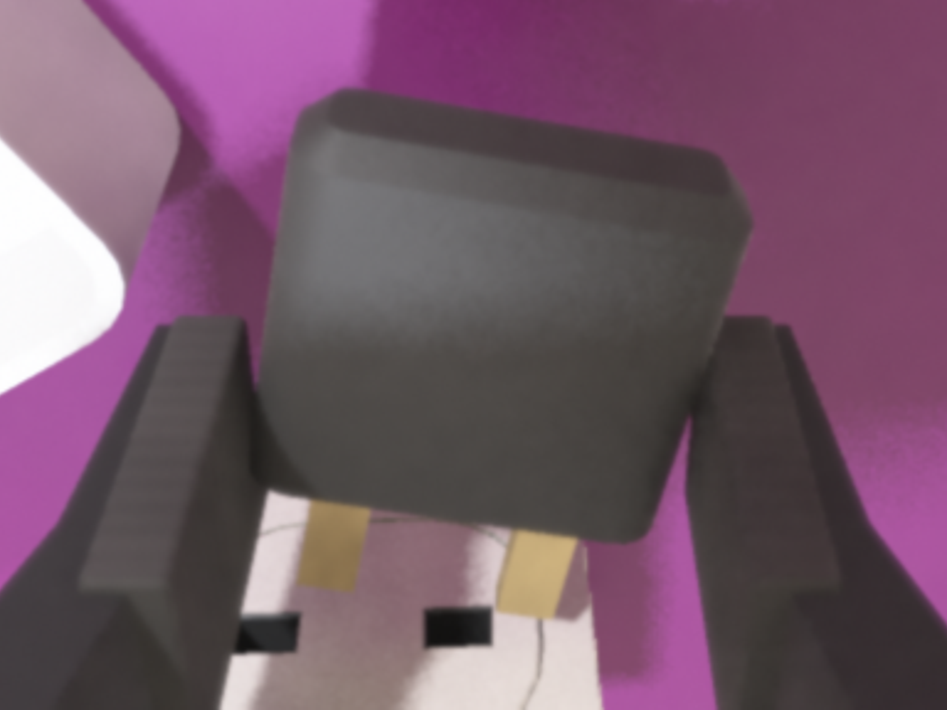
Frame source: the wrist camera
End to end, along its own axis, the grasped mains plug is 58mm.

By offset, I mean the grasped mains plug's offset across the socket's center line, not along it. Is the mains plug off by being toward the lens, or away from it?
Toward the lens, 1.9 mm.
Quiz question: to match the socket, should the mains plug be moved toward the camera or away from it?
Away from it
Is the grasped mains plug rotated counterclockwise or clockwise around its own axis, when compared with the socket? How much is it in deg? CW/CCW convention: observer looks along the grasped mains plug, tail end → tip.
clockwise, 2°
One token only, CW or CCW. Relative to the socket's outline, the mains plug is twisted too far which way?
CW
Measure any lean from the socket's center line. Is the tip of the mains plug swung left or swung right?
It's swung left.
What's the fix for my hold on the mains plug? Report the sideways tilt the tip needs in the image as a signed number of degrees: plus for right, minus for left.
12°
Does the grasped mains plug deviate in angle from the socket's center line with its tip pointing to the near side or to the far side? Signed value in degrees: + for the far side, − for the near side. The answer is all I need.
0
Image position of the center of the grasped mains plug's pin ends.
[425, 591]
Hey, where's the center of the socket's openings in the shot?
[361, 629]
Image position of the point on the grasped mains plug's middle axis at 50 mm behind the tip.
[514, 215]
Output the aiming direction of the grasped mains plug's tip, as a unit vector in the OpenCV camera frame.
[-0.20, 0.87, 0.46]
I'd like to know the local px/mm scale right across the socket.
8.9
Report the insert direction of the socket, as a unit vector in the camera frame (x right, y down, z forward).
[0.00, 0.87, 0.50]
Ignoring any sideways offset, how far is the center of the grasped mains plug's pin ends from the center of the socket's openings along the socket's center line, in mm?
7.3 mm
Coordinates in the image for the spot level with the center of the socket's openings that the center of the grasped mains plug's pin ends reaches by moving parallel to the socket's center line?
[427, 635]
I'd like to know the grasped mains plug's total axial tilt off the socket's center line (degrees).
12°
